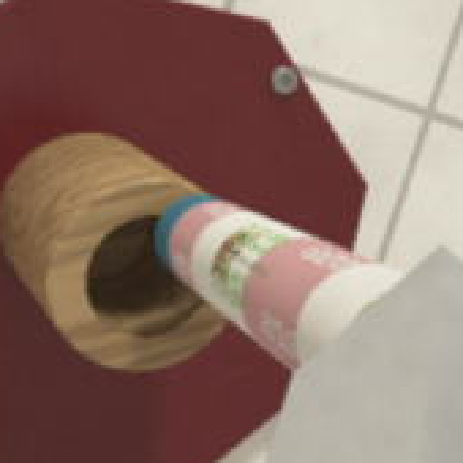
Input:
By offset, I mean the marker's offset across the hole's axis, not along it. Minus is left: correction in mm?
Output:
-5.9 mm
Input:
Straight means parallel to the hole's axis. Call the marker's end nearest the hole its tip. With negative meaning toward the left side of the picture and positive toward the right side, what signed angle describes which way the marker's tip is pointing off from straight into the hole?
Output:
+7°
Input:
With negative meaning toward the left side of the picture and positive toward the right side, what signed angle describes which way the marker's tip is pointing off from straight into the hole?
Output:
+7°
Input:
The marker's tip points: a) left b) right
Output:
b
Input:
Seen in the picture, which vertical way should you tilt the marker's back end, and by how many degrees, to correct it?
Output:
Down, 8°
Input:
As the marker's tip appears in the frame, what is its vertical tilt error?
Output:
Tip tilted down
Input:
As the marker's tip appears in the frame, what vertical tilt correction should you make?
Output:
Tip tilted up
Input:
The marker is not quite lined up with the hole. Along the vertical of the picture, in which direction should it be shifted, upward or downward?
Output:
Downward
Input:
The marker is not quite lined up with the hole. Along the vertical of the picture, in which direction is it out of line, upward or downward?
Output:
Upward
